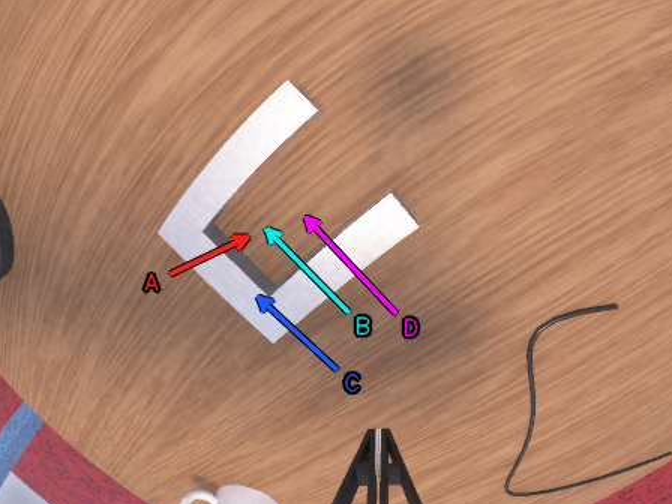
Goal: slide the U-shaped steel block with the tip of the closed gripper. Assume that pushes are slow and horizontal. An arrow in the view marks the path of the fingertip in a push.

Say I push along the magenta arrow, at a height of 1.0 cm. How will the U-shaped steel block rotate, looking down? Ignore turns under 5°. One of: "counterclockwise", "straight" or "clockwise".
counterclockwise
